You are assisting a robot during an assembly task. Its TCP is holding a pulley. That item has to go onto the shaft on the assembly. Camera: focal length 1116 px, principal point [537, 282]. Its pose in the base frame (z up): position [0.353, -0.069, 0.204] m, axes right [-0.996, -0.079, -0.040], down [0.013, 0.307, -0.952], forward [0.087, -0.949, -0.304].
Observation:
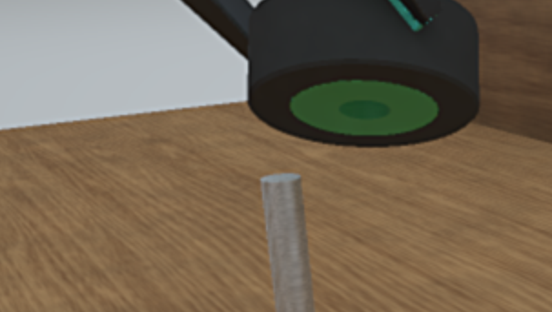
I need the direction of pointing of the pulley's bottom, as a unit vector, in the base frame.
[-0.03, 0.51, -0.86]
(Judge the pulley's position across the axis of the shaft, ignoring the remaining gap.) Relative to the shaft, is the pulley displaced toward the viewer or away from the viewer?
Toward the viewer
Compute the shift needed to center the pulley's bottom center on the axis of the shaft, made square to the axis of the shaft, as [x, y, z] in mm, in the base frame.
[20.9, 0.9, 0.0]
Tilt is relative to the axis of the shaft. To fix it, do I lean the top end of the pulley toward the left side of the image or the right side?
Left side
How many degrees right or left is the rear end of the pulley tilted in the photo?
6° right.
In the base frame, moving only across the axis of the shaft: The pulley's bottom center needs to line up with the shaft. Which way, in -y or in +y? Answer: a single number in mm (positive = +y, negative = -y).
0.9
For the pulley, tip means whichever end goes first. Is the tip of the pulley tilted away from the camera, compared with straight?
No
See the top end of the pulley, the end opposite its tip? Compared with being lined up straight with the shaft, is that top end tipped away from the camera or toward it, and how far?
Away from the camera, 30 degrees.
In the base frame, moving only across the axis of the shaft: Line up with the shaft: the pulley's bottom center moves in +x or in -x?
+x
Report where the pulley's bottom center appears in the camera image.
[364, 109]
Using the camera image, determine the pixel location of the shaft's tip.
[280, 177]
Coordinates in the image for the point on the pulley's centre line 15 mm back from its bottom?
[365, 48]
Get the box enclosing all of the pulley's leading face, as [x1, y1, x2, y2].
[247, 62, 479, 148]
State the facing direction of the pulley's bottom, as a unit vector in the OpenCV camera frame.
[0.03, 0.97, -0.22]
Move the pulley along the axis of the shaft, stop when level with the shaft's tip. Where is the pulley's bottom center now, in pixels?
[370, 174]
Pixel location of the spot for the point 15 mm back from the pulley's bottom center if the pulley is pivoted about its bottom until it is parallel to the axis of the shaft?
[359, 42]
